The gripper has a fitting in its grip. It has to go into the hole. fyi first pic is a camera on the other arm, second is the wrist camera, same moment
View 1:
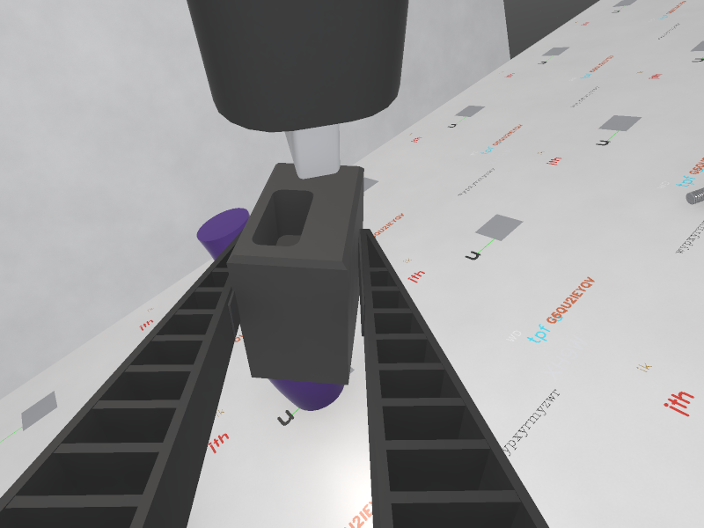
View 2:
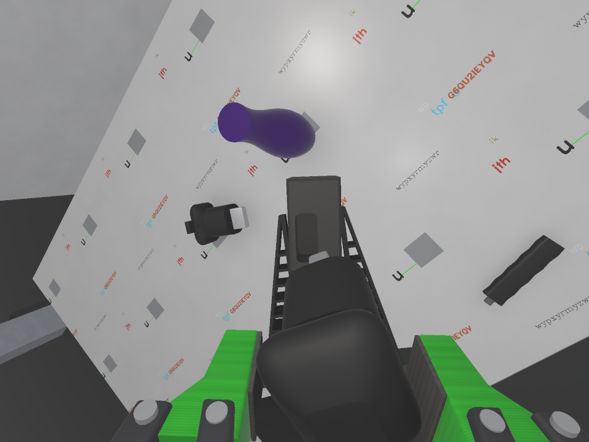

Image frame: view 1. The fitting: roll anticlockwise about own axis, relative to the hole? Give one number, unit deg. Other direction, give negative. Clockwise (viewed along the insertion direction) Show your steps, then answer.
Across its tip, its midline runs from [288, 143] to [326, 137]
Matched to the hole, that would run from [288, 139] to [326, 141]
So it's rolled about 21° anticlockwise
Answer: +21
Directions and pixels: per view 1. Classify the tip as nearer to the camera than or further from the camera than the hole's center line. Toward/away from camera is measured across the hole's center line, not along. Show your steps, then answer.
View 1: tip at [307, 140], hole at [285, 215]
View 2: tip at [326, 273], hole at [306, 238]
Let g be the gap along the axis, d the offset away from view 1's camera, and s the offset to the right in view 1
s ≈ 6.5 mm
In view 1 it looks 14.7 mm out along the axis: 0.85 g + 0.53 d - 0.02 s = 14.7
In view 2 it looks 14.3 mm out along the axis: 0.23 g - 0.91 d - 0.36 s = 14.3
Solving: g = 24.9 mm, d = -12.0 mm
Answer: nearer
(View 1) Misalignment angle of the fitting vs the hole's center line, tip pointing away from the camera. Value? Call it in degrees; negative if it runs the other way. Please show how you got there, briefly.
If it were straight, the fitting would be seen about 67° from end-on
It's seen about 52° from end-on
Its back end leans 67 - 52 = 15° nearer to the camera, so its tip points further from the camera
Answer: +15
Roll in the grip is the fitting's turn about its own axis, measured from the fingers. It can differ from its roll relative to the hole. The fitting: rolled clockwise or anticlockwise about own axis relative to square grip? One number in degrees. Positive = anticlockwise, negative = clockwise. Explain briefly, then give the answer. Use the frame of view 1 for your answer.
Across its tip, its midline runs from [288, 143] to [326, 137]
Square in the fingers, that would run from [288, 138] to [326, 142]
So it's rolled about 24° anticlockwise
Answer: +24
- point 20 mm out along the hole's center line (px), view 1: [276, 141]
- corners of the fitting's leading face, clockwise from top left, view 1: [279, 112], [314, 106], [339, 172], [299, 179]
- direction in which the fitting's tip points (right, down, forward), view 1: [-0.01, 0.60, 0.80]
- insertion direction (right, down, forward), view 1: [0.00, 0.78, 0.62]
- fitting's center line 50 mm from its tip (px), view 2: [340, 371]
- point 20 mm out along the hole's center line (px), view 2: [305, 248]
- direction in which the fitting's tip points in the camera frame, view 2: [0.02, -0.41, 0.91]
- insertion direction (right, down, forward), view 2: [0.07, -0.17, 0.98]
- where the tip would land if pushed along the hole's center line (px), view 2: [324, 256]
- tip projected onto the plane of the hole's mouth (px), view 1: [313, 240]
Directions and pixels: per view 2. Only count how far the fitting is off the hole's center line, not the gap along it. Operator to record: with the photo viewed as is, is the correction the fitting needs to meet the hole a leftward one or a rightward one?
Leftward
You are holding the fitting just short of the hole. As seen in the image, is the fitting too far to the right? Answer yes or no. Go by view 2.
Yes
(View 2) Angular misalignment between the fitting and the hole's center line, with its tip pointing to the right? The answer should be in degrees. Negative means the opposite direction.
-3
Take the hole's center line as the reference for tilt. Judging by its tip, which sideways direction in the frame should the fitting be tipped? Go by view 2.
Right
